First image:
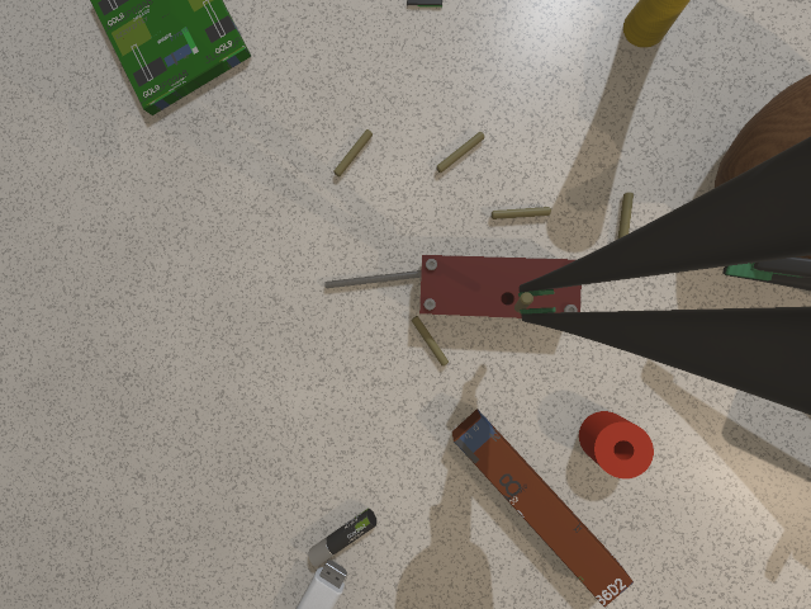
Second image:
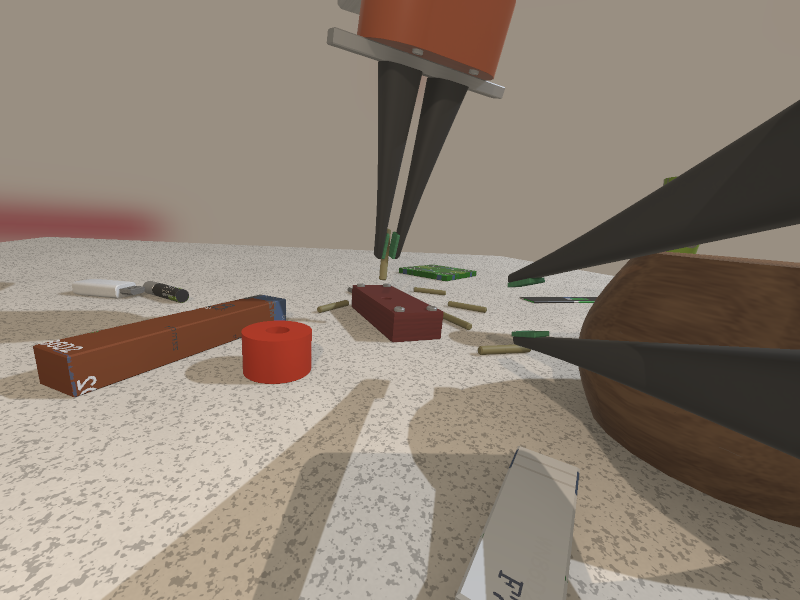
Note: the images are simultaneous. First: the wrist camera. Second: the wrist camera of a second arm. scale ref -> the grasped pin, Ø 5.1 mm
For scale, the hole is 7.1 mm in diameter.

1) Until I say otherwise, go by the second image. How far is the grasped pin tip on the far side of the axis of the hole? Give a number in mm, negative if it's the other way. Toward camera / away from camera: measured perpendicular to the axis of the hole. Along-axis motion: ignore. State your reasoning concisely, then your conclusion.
The second image: tip at [382, 280], hole at [386, 298]
The first image: tip at [519, 307], hole at [507, 298]
Let g be the gap along the axis, d the offset away from the second image's camera, and s the offset to the right in the second image
s ≈ -3.4 mm
In the second image it looks 11.9 mm out along the axis: 0.98 g + 0.21 d = 11.9
In the first image it looks 4.9 mm out along the axis: 0.22 g - 0.8 d + 0.55 s = 4.9
Solving: g = 13.2 mm, d = -4.8 mm
Answer: -4.8

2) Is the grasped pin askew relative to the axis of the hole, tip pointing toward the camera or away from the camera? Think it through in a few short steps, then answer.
If it were straight, the grasped pin would be seen about 81° from end-on
It's seen about 92° from end-on
Its back end leans 92 - 81 = 11° away from the camera, so its tip points toward the camera
Answer: toward

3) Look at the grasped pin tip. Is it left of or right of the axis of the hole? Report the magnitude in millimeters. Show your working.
Tip at [382, 280], hole at [386, 298]
Gap along the axis ≈ 13.3 mm
Pushed straight in, it lands at [381, 299]
Its miss has a component of 5.0 px left
Scale that way ≈ 1.45 px/mm
Offset = 5.0 / 1.45 = 3.4 mm
Answer: 3.4 mm left
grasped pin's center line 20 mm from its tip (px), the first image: [523, 302]
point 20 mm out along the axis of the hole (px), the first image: [517, 297]
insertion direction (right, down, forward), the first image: [0.08, 0.02, 1.00]
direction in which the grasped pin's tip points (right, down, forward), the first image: [0.25, 0.12, 0.96]
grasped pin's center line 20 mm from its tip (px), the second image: [385, 250]
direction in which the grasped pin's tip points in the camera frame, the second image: [-0.09, 0.99, 0.05]
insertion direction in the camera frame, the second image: [-0.07, 0.97, 0.25]
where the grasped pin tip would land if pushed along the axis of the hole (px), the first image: [513, 308]

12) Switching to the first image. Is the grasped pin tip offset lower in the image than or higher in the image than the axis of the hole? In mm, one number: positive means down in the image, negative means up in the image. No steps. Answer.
5.1

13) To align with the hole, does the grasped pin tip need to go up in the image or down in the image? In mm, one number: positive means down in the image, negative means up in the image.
-5.1
